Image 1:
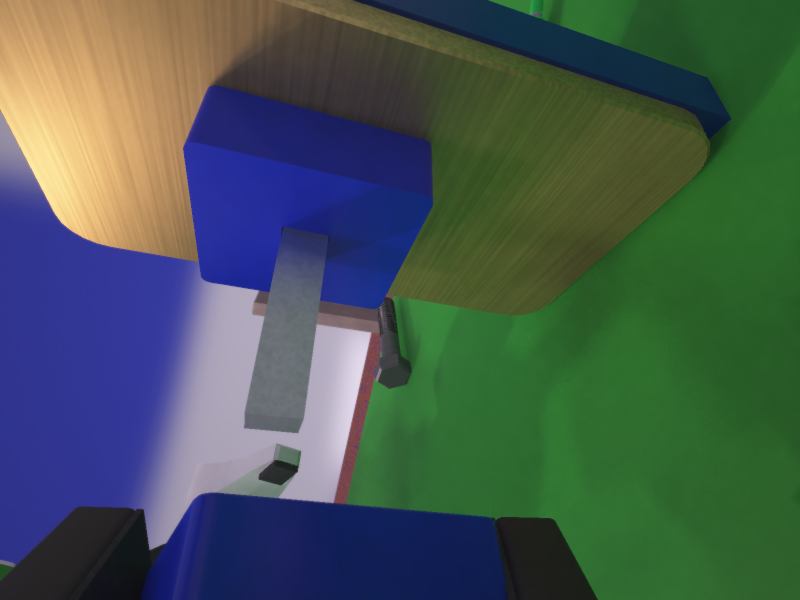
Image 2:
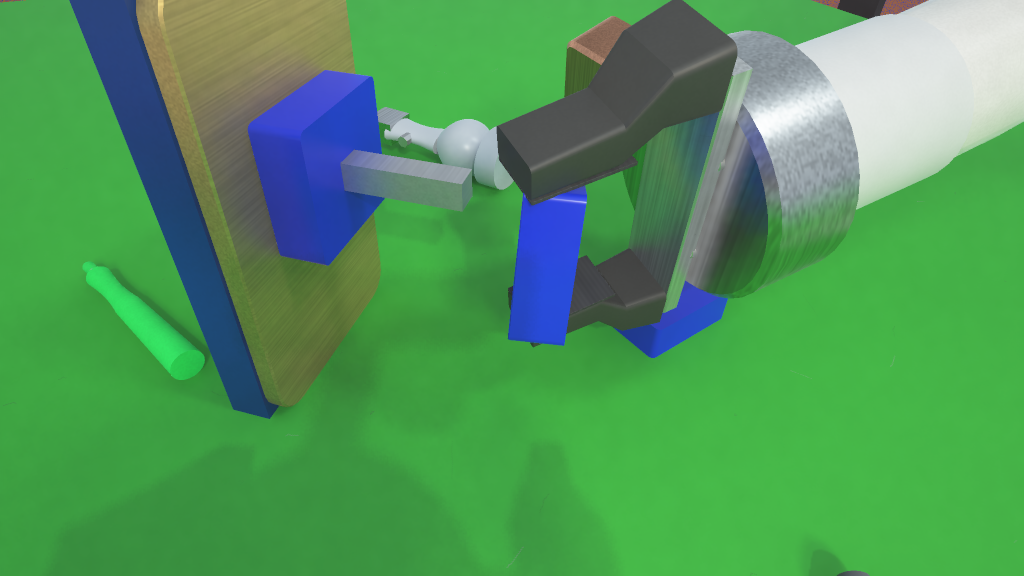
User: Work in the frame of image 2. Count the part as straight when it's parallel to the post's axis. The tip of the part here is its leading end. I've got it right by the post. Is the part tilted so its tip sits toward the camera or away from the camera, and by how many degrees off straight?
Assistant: Tip toward the camera, 11°
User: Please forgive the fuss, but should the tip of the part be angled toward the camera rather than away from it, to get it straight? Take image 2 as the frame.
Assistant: No
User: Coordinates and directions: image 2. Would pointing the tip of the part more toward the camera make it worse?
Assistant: Yes
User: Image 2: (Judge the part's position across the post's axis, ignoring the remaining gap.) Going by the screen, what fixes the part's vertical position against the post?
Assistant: Bring it higher
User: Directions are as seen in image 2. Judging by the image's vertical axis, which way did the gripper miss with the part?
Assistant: Down
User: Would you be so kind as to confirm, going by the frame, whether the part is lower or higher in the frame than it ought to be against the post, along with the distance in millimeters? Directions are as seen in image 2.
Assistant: Lower, 10.3 mm
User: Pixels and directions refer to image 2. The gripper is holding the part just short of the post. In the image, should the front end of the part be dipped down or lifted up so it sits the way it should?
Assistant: up
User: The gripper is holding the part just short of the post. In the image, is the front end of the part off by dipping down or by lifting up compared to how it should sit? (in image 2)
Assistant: down
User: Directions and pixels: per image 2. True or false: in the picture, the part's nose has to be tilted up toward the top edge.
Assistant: True
